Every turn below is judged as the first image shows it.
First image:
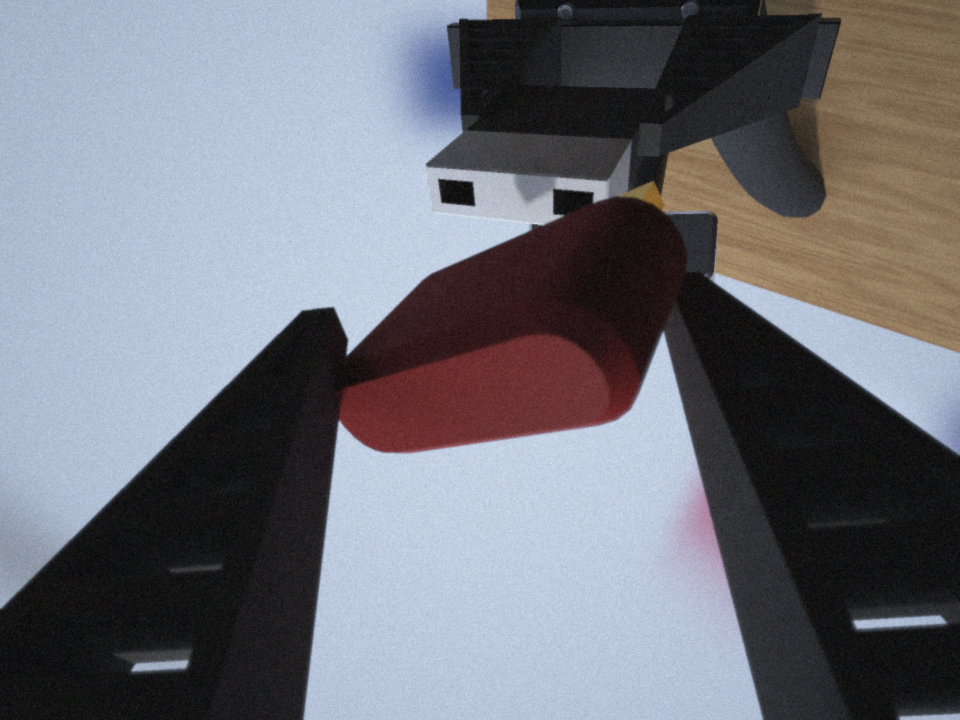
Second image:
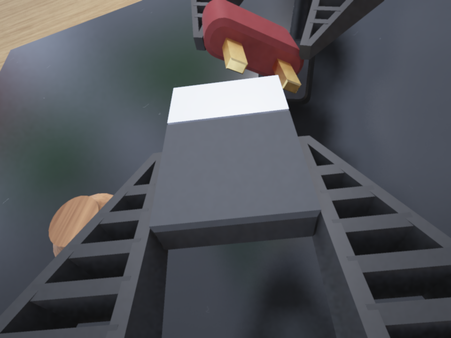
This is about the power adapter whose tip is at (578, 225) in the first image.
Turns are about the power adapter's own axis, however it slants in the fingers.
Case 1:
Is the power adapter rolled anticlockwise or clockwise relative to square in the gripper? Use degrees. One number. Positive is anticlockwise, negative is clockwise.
+28
